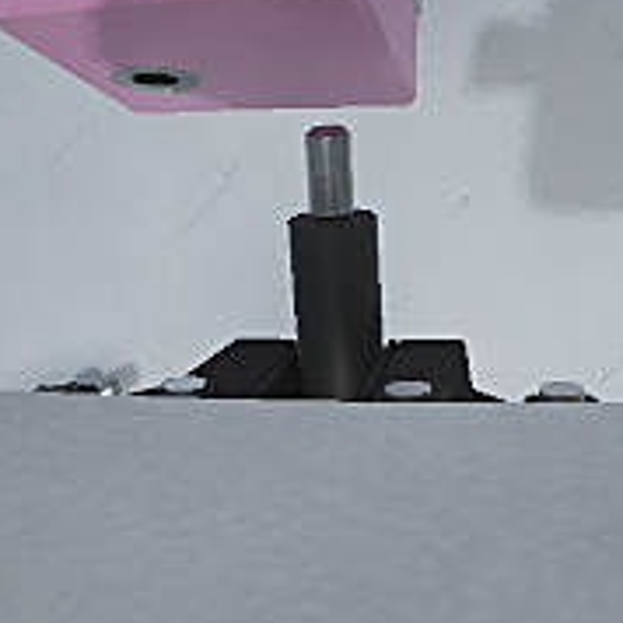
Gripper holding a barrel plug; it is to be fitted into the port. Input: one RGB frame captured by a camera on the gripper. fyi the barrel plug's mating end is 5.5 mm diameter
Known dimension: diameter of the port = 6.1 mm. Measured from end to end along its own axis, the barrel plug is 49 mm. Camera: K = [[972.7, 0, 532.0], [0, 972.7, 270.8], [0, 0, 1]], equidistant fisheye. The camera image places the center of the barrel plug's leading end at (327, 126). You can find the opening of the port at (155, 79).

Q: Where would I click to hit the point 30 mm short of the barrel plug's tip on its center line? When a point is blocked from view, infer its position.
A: (342, 365)

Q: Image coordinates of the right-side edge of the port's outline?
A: (179, 80)

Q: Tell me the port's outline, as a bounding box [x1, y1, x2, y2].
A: [130, 72, 179, 85]

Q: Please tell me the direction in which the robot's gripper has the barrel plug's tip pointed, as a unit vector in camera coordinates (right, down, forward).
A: [-0.01, -0.96, -0.28]

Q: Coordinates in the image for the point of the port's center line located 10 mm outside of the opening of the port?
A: (149, 158)

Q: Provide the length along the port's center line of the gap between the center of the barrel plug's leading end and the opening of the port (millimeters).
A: 6.8 mm

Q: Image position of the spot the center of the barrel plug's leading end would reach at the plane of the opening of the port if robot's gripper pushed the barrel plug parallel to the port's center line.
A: (329, 71)

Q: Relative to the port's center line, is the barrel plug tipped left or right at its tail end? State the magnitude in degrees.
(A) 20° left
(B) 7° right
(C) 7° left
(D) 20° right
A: B

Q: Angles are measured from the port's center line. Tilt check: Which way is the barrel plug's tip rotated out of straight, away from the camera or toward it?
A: The tip is rotated 20° toward the camera.

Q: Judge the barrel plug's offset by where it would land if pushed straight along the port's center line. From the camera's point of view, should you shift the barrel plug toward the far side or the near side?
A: The far side

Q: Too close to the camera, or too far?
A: Too close.

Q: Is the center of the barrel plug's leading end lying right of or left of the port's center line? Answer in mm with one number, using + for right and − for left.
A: 21.4

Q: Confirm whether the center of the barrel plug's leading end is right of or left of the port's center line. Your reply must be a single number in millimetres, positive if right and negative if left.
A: 21.4

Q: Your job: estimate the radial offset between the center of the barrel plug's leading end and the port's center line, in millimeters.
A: 22.5 mm
